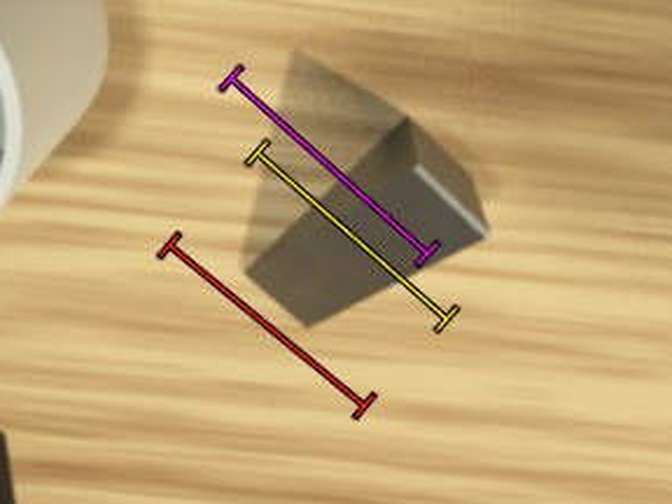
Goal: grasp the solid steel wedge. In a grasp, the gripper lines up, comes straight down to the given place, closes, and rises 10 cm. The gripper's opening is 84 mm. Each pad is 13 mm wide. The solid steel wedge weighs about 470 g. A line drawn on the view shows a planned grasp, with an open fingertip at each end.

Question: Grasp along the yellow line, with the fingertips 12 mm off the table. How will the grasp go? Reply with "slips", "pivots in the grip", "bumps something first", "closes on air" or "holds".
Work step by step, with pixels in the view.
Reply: Open fingertips: [257, 152] and [446, 319]
Way in: clear.
The fingers overlap it by 19 mm from their tips.
Width at the pads: 29 mm
Once gripped, the pads press on it head-on.
Weight: about 470 g
Center of mass: [381, 220], 11 mm horizontally from the middle of where it's gripped
The pads can hold that.
Answer: holds
